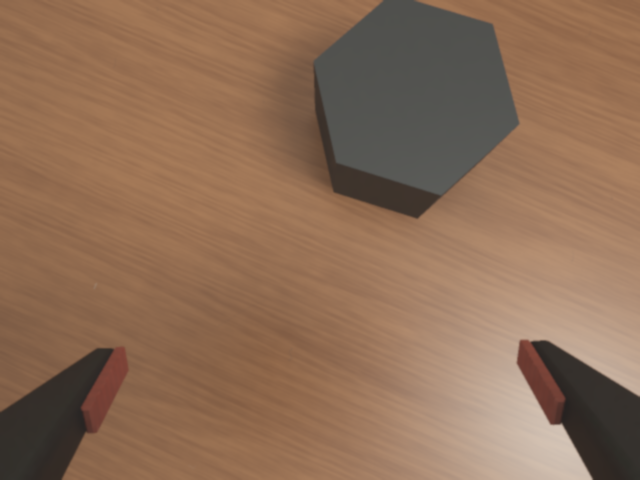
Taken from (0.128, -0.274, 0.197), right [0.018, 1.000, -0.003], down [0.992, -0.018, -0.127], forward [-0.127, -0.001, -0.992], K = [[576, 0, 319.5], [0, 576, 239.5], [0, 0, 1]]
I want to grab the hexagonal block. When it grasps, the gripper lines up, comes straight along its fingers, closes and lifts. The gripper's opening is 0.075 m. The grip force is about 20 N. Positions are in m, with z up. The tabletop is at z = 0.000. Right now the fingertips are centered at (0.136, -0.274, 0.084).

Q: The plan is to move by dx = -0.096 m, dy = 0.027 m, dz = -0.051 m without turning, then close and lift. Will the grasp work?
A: No.

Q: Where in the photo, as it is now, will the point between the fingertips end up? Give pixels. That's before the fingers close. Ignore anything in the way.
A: (406, 18)
